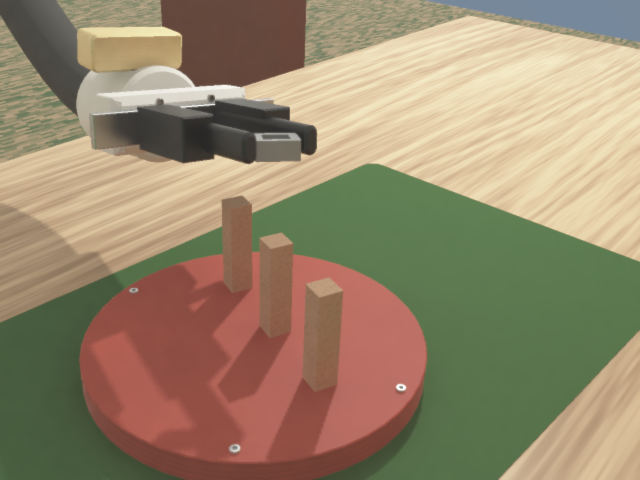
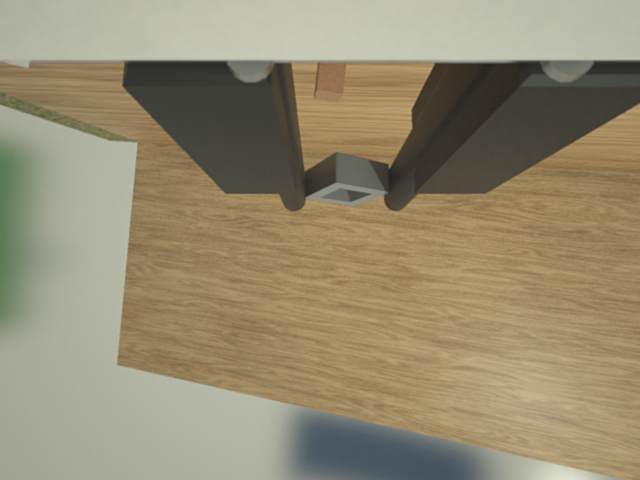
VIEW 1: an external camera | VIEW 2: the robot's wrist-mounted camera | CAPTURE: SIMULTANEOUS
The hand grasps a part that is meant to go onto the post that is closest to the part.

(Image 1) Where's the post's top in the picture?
(276, 240)

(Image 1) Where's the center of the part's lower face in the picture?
(275, 157)

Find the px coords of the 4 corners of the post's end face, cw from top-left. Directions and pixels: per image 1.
(259, 237), (281, 232), (293, 243), (270, 248)

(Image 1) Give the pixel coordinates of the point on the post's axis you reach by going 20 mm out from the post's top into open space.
(276, 206)

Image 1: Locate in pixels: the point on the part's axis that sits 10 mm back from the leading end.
(275, 137)

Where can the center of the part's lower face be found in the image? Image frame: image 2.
(345, 167)

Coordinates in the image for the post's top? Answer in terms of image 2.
(350, 49)

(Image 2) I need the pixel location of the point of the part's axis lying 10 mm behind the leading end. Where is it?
(345, 194)

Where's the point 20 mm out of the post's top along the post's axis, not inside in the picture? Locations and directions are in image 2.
(345, 102)

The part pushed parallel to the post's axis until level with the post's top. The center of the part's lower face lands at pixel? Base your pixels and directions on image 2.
(358, 43)

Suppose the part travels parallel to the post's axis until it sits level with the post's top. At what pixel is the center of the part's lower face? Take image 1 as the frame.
(275, 235)

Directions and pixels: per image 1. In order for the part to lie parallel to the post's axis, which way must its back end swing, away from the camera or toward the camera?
Toward

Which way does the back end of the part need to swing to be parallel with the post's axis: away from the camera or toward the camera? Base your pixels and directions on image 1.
Toward

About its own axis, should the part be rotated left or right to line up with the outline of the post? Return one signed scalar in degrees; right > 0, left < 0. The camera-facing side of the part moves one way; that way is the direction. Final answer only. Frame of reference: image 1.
21

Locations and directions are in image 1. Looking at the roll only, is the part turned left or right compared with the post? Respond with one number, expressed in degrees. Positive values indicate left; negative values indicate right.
21

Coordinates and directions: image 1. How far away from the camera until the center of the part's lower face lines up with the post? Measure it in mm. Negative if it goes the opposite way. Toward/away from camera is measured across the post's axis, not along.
-5.4

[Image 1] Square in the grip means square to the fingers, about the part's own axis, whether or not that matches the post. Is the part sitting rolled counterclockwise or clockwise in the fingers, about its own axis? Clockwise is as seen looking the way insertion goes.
Clockwise

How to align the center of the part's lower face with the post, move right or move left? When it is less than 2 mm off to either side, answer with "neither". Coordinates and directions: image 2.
Left

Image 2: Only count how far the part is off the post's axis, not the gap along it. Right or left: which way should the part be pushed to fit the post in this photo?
It should be pushed to the left.
